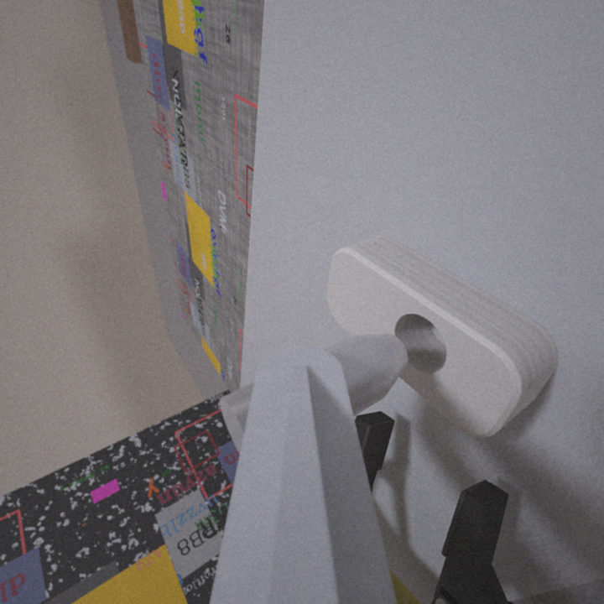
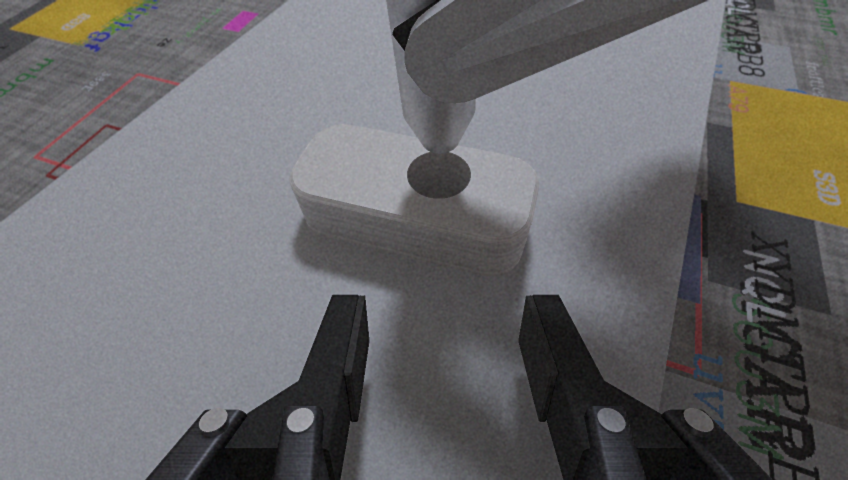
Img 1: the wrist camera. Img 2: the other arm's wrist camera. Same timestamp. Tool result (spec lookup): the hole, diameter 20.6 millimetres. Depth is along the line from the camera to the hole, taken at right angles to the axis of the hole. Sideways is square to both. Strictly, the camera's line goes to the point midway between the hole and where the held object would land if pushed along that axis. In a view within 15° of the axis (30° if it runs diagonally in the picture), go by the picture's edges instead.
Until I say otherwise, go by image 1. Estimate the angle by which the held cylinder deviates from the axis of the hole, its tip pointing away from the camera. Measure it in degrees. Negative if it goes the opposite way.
-4
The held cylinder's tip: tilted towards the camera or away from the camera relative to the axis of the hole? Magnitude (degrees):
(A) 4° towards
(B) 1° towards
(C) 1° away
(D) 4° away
A
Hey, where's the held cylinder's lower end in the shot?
(393, 351)
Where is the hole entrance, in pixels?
(418, 343)
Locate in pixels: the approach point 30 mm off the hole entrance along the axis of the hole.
(349, 382)
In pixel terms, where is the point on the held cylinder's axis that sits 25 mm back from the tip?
(327, 387)
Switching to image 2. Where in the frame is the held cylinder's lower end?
(440, 139)
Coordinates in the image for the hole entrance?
(438, 173)
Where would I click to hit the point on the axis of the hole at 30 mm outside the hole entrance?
(439, 95)
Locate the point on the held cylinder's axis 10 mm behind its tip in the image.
(439, 114)
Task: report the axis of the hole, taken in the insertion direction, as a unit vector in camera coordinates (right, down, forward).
[0.03, 0.57, 0.82]
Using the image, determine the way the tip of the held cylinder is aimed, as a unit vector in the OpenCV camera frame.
[0.07, 0.54, 0.84]
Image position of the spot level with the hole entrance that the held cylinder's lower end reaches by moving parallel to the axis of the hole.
(440, 167)
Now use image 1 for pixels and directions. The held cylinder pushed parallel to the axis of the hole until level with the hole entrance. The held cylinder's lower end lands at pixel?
(420, 336)
